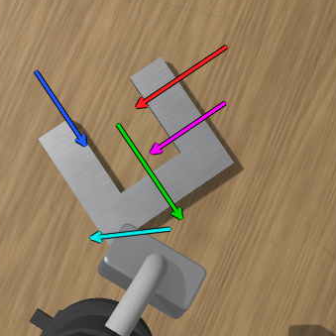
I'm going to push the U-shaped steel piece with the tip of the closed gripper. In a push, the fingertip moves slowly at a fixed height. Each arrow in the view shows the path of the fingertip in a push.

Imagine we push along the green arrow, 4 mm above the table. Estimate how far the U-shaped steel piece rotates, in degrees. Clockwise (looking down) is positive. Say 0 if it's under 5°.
0
